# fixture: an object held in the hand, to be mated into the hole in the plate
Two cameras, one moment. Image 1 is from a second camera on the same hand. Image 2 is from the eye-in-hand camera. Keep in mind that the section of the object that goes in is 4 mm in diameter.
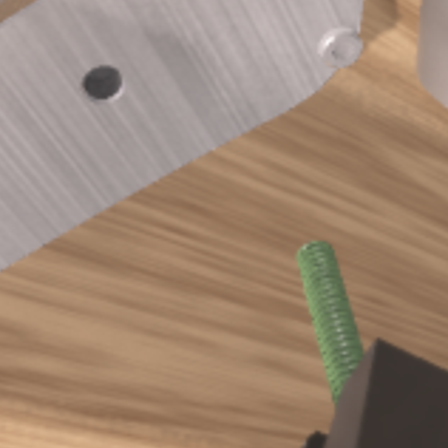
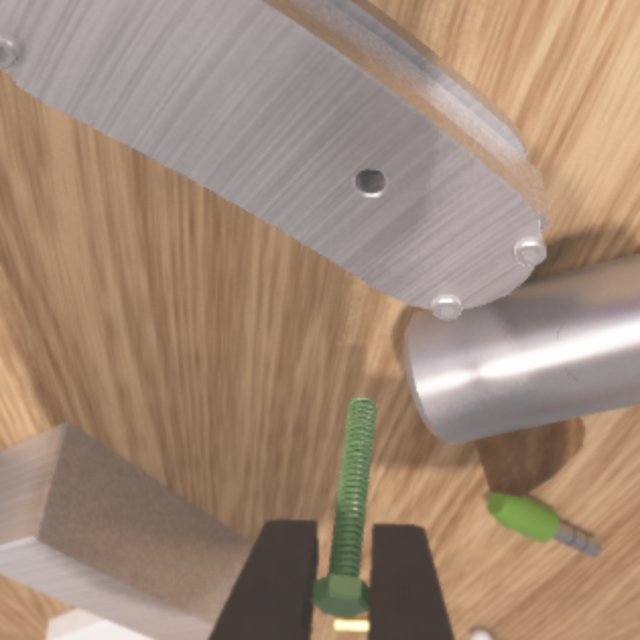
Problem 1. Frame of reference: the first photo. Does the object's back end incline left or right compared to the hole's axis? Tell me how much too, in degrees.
left, 5.0°
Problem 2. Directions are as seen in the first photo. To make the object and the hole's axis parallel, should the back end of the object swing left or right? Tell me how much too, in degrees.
right, 5.0°
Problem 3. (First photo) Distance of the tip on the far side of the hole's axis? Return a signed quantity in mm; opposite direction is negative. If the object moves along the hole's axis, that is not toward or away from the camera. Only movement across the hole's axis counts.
+11.7
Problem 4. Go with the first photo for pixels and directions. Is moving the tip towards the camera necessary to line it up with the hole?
yes
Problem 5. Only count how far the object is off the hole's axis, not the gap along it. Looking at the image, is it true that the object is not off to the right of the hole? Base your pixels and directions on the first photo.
No
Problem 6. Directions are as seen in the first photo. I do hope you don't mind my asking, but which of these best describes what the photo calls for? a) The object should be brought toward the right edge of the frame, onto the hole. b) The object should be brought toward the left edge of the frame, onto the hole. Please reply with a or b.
b
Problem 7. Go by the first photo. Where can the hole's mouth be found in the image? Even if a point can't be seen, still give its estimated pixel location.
(103, 84)
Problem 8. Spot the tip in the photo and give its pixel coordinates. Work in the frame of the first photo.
(315, 253)
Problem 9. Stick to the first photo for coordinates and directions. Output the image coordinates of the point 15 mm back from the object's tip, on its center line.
(345, 365)
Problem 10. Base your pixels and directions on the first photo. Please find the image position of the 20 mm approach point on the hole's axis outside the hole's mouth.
(123, 193)
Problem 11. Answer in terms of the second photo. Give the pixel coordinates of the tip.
(363, 405)
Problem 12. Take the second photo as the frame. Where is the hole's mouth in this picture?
(370, 183)
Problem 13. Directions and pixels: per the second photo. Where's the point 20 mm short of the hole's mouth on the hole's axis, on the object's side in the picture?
(362, 281)
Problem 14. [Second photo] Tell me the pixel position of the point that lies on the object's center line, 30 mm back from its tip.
(340, 607)
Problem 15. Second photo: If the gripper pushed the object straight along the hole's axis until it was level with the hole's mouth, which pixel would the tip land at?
(370, 283)
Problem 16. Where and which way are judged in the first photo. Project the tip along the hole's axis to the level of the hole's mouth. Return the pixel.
(261, 122)
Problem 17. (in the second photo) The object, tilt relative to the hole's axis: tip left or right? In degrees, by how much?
right, 2.7°
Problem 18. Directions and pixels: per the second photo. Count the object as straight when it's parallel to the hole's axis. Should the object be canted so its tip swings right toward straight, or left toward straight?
Left
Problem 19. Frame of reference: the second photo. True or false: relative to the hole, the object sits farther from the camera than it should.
True
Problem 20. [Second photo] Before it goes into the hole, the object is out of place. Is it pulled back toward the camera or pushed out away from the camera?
Pushed out
